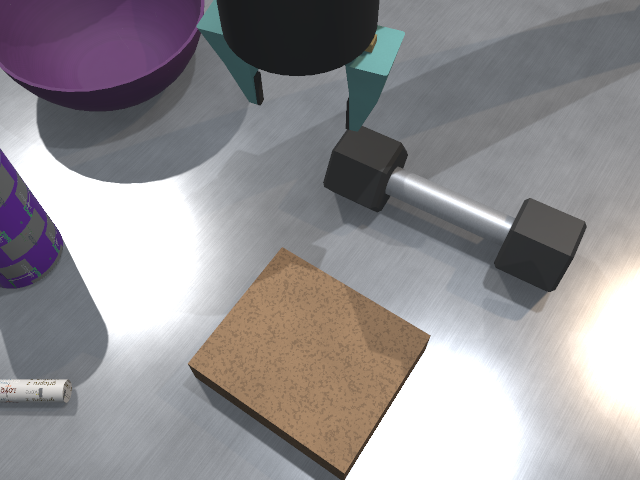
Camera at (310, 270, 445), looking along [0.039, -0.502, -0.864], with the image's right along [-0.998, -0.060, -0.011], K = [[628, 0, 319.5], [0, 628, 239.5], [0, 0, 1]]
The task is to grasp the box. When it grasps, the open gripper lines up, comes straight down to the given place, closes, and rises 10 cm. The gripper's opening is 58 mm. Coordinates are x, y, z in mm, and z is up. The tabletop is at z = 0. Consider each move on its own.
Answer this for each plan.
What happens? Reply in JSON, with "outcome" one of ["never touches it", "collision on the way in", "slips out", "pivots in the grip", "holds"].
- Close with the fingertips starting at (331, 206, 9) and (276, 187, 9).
{"outcome": "slips out"}
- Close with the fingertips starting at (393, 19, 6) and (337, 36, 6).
{"outcome": "never touches it"}
